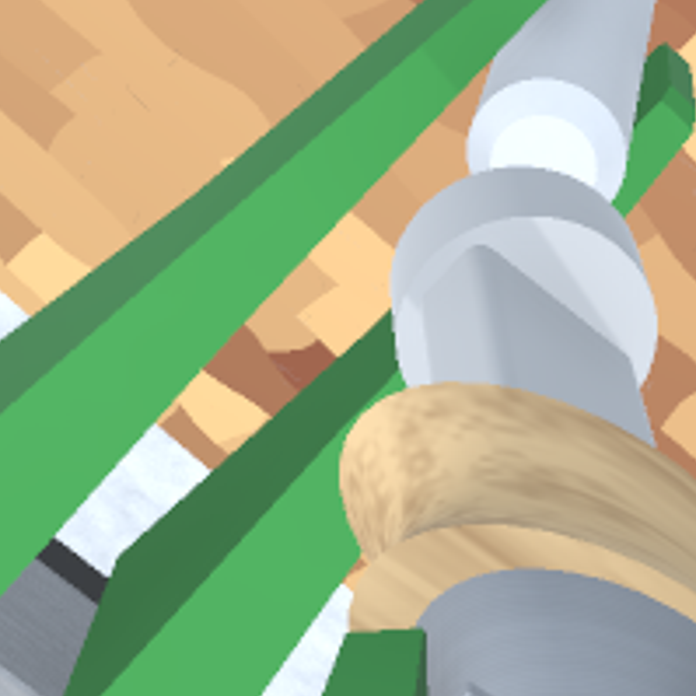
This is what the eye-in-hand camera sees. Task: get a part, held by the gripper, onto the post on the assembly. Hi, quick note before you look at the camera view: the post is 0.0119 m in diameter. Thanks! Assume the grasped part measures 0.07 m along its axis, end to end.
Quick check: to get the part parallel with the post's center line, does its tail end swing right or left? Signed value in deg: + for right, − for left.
-11
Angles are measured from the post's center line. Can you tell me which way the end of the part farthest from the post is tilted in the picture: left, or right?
Right
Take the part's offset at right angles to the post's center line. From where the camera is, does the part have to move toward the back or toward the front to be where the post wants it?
front
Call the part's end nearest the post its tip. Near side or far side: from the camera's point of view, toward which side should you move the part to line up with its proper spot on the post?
Near side
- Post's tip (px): [543, 166]
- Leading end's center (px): [515, 282]
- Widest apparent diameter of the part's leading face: 251 px
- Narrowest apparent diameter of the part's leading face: 226 px
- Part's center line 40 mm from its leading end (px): [584, 610]
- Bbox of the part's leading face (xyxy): [389, 164, 639, 392]
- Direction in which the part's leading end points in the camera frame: [-0.14, -0.56, 0.82]
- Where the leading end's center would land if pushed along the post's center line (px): [539, 189]
